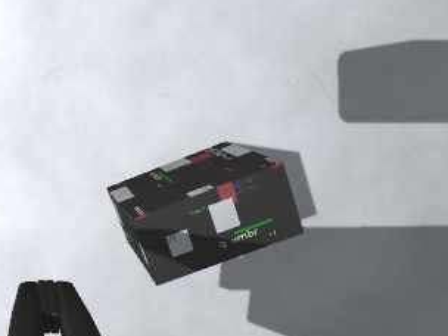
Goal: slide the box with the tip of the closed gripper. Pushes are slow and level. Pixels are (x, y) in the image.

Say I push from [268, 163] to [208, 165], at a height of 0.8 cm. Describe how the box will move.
It slides, and turns counterclockwise by about 20° (seen from above).

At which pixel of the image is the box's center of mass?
[193, 207]

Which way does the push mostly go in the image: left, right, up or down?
left
